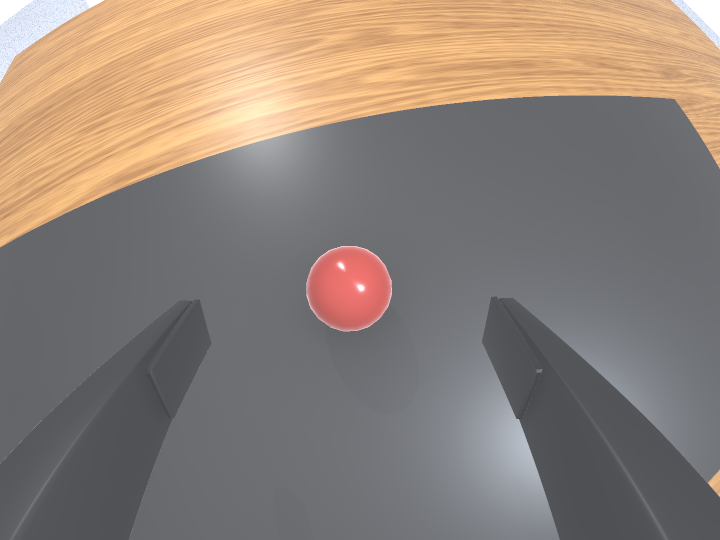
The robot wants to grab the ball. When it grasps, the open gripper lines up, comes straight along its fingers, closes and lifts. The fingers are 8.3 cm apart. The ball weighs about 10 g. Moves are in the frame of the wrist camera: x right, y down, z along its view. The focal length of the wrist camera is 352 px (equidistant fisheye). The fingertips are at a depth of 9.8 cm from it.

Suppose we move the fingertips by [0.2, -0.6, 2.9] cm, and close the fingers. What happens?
It's held firmly, and lifts cleanly.
